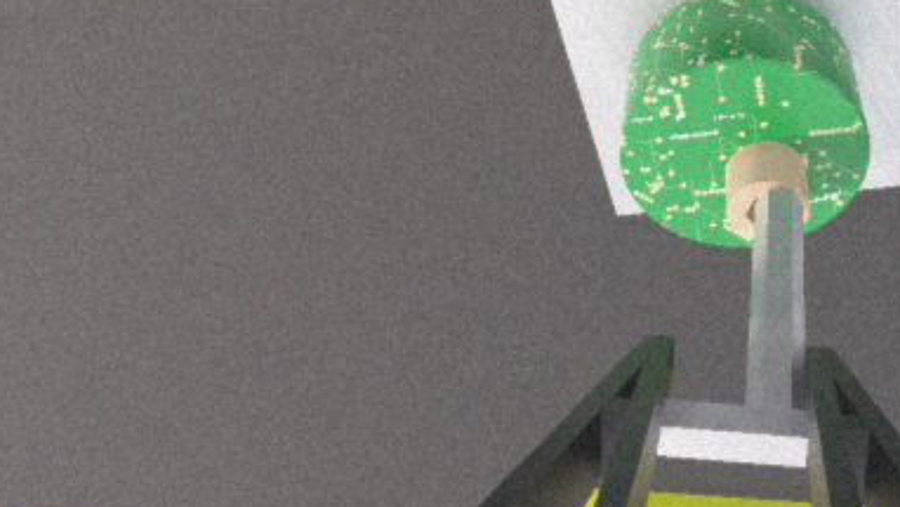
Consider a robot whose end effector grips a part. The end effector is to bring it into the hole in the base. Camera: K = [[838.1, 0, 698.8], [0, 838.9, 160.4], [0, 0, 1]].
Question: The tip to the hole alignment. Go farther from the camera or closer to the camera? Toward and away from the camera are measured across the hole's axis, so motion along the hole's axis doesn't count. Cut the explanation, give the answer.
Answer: farther

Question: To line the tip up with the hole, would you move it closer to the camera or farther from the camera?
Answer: farther

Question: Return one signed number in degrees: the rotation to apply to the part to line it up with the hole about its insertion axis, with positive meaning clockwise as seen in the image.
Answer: -9

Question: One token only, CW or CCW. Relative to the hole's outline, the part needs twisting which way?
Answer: CCW

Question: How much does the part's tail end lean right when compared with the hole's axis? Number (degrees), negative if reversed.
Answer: -5

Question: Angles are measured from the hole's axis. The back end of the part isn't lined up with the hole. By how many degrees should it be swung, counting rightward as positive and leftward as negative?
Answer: +5°

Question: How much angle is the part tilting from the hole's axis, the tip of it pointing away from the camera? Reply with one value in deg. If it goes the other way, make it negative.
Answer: 0

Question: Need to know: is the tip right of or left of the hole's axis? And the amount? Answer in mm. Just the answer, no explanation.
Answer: 2.1 mm right

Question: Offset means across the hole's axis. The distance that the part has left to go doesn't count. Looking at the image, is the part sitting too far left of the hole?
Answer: No

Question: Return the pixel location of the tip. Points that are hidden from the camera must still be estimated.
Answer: (779, 202)

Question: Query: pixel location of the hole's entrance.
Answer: (768, 213)

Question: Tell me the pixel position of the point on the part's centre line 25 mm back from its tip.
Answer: (777, 314)

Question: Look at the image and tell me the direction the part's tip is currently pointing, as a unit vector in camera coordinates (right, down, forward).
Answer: [0.08, -0.67, 0.74]

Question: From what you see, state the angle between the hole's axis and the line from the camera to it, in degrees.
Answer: 45

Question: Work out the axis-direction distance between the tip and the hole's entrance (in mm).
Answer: 1.4

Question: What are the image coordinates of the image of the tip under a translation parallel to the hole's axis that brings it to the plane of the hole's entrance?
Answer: (778, 197)
